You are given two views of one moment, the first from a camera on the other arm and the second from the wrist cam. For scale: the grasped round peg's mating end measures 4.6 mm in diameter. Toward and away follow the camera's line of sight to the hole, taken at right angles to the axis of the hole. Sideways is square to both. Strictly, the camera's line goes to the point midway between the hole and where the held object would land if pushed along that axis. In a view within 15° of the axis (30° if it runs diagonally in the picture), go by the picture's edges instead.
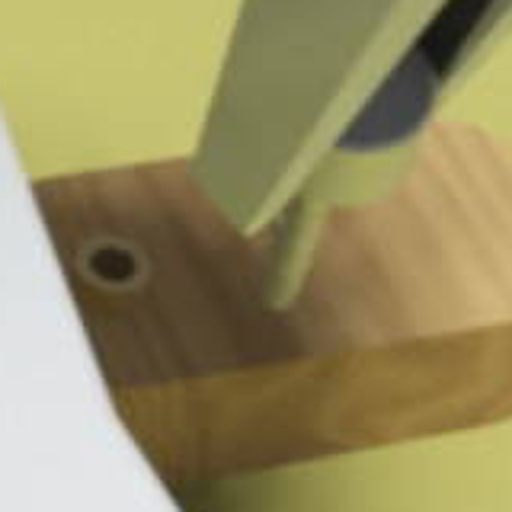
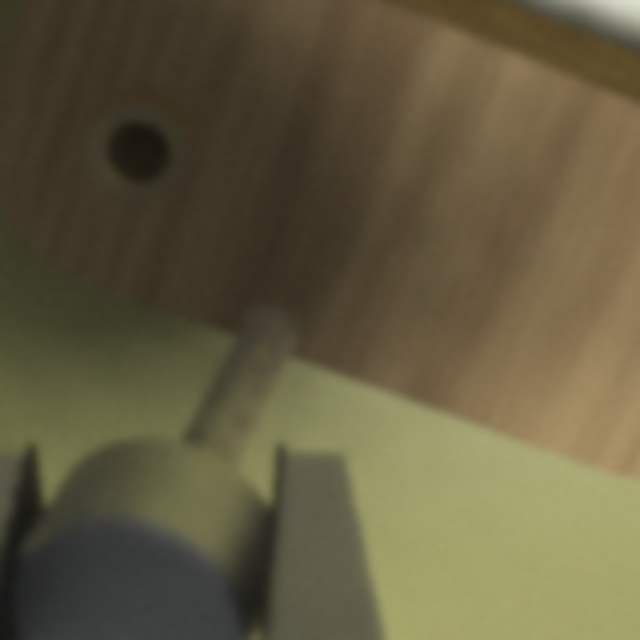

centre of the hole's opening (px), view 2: (137, 153)
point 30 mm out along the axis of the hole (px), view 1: (164, 66)
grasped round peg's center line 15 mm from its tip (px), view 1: (301, 218)
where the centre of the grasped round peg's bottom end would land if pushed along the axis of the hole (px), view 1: (270, 305)
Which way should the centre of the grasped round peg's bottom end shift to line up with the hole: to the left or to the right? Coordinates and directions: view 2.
left
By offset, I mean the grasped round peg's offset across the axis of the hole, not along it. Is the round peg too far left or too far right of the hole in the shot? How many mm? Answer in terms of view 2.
Right, 13.9 mm
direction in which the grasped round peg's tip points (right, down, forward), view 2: [0.18, -0.53, 0.83]
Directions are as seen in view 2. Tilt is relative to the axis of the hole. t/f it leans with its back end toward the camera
false
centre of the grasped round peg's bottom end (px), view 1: (275, 291)
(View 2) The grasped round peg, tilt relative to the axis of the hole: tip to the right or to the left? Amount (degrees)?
right, 8 degrees
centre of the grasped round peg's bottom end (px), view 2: (270, 330)
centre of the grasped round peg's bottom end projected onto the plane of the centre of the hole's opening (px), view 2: (272, 319)
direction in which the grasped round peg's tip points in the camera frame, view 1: [0.00, 0.61, 0.80]
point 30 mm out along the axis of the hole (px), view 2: (81, 286)
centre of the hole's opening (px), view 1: (112, 263)
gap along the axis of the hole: 2.5 mm
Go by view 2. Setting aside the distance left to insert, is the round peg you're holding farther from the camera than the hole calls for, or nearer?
Farther
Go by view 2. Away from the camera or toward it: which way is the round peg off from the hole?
away
